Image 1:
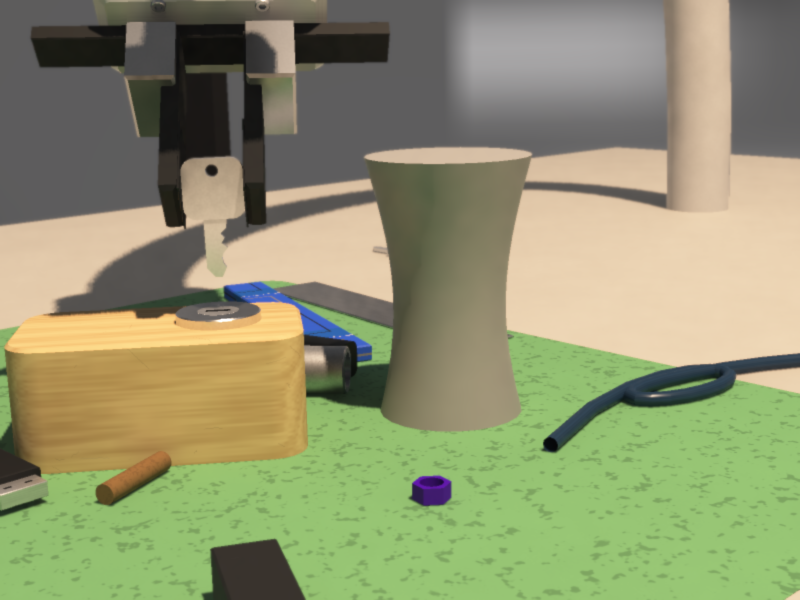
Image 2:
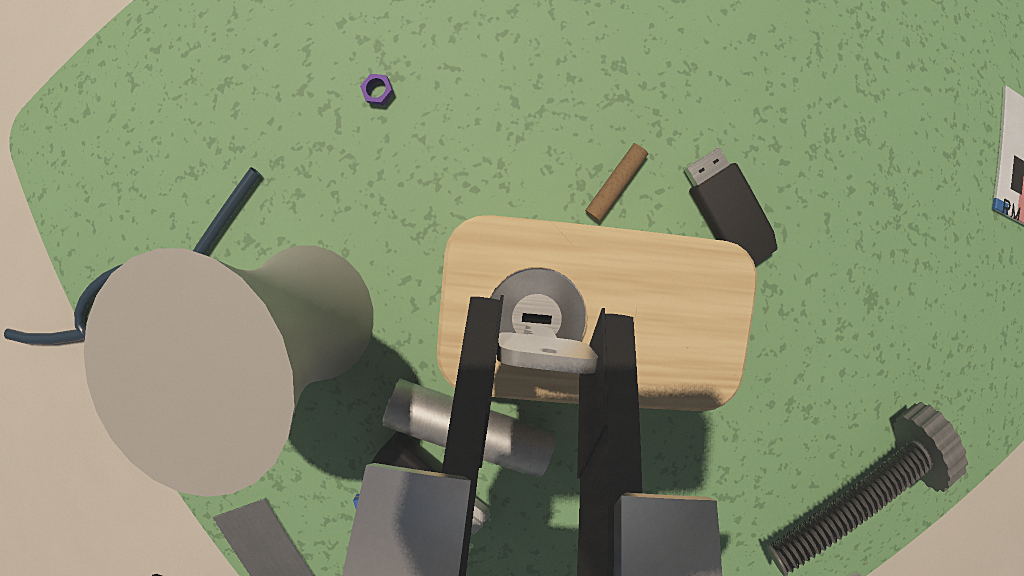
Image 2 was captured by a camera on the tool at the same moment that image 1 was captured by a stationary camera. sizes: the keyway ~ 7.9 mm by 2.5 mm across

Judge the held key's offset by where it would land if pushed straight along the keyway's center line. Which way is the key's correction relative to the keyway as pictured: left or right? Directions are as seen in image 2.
Right
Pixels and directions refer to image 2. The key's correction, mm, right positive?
1 mm
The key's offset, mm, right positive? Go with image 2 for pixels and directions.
-1 mm
